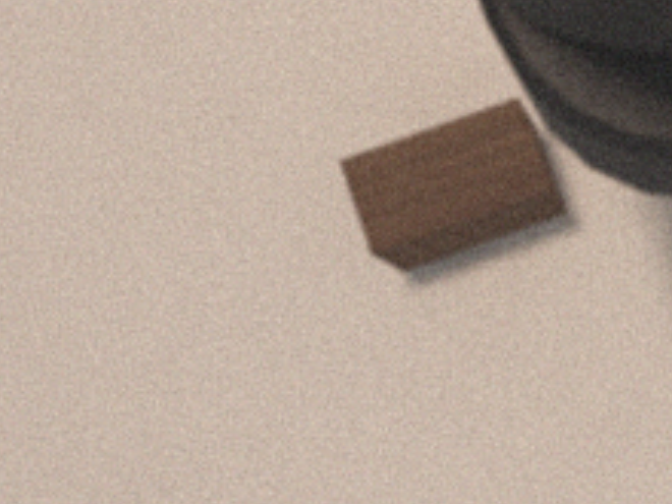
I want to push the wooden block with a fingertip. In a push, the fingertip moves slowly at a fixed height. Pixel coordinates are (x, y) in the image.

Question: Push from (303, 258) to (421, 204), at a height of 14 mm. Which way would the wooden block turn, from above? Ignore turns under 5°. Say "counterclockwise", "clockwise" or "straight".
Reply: straight
